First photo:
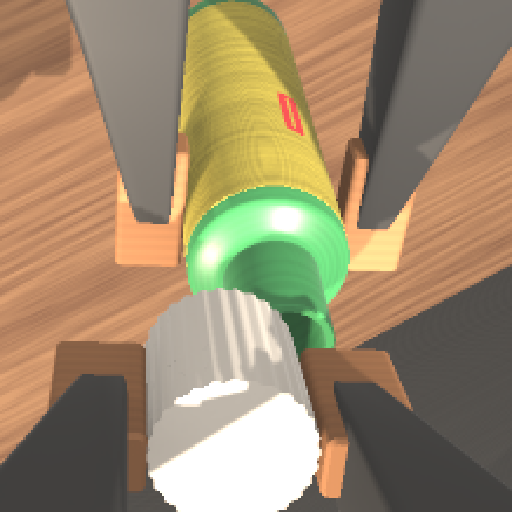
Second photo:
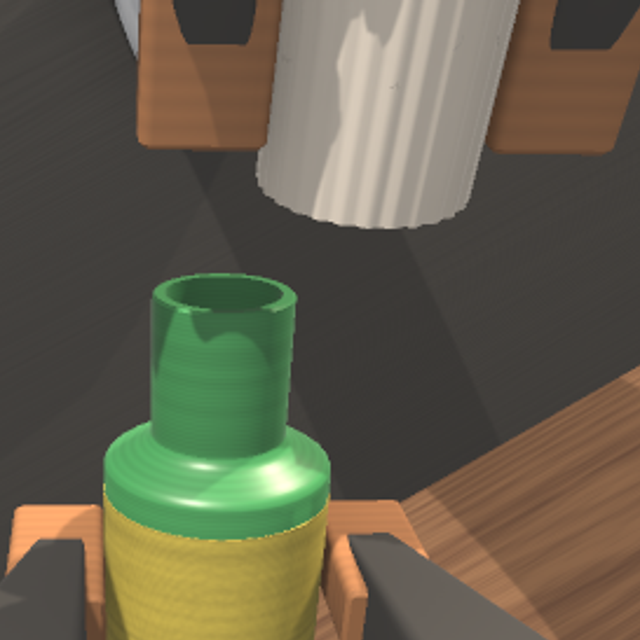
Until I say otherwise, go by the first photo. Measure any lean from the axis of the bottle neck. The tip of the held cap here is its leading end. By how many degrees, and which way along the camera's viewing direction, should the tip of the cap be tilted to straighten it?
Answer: 11.9° toward the camera
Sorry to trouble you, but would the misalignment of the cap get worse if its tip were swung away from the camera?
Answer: Yes
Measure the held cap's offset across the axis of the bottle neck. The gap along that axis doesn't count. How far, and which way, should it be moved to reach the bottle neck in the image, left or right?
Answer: 8.7 mm right
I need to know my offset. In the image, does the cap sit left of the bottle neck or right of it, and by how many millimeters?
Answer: Left of it, 8.7 mm
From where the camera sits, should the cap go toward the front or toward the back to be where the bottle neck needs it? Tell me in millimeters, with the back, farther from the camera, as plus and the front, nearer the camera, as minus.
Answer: +10.7 mm
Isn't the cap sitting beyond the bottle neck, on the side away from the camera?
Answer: No
